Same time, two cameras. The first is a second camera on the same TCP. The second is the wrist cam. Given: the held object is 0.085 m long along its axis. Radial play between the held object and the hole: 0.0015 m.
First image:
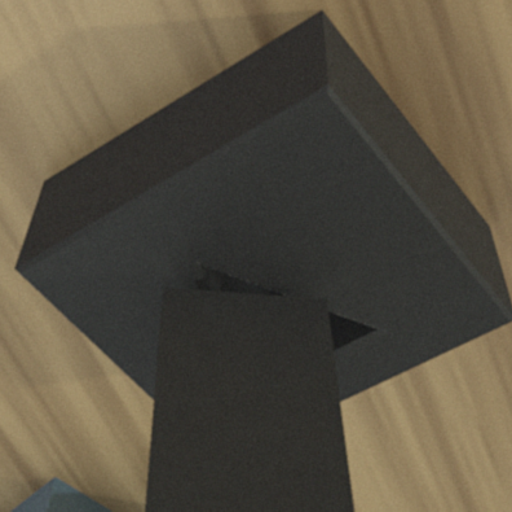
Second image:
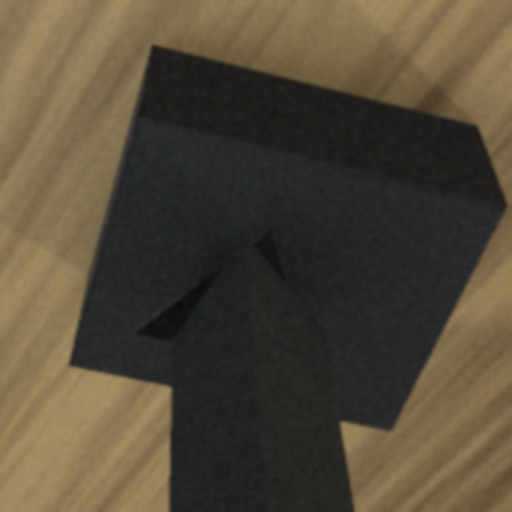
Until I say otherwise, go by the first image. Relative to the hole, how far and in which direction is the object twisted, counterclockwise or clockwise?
It's twisted 18° counterclockwise.

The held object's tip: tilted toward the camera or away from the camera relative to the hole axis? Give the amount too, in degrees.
Away, 2 degrees

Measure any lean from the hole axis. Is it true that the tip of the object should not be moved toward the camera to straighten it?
No

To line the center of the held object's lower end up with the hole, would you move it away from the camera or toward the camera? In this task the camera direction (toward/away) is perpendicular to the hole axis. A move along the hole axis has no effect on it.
Away

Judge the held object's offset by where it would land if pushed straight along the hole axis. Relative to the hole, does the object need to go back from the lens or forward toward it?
Back from the lens, 5 mm.

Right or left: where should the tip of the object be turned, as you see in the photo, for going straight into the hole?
right

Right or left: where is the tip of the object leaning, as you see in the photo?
left

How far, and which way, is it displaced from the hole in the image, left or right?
4 mm left

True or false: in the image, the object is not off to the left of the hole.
False
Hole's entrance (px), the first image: (267, 340)
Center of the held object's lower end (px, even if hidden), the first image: (240, 324)
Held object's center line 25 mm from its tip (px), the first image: (243, 481)
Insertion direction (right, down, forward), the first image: [0.04, -0.46, 0.88]
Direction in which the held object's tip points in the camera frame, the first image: [-0.01, -0.43, 0.90]
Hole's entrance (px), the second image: (235, 319)
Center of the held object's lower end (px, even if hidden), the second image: (247, 298)
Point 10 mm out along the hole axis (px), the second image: (234, 373)
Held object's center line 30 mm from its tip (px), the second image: (261, 492)
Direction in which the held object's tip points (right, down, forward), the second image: [-0.06, -0.47, 0.88]
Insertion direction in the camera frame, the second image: [0.00, -0.46, 0.89]
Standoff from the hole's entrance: 2 mm
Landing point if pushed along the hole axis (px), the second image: (247, 287)
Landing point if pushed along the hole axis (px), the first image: (240, 311)

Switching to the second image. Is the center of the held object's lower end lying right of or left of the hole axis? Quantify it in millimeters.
Right, 2 mm
